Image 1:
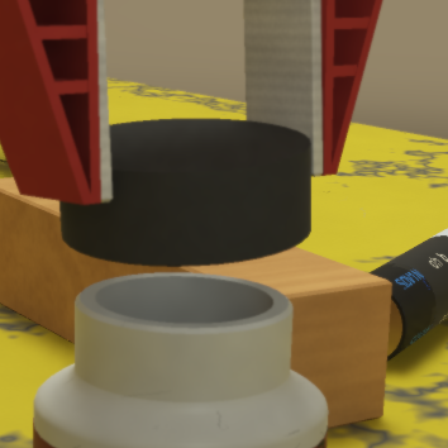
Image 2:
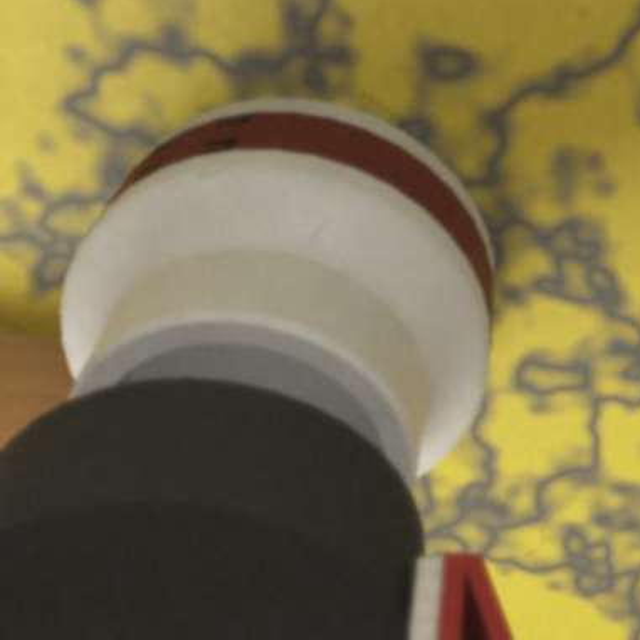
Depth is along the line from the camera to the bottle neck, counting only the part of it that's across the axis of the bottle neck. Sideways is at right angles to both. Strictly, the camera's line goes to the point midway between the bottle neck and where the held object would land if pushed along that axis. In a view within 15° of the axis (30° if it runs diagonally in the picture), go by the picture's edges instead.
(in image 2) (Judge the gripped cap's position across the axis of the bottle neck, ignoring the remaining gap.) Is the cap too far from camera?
Yes
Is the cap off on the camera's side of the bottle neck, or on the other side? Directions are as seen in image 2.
the other side
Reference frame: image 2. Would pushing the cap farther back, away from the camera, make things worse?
Yes
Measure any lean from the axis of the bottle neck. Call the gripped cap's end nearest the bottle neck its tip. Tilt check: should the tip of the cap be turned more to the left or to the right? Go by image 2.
right
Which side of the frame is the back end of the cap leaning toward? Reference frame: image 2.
Right
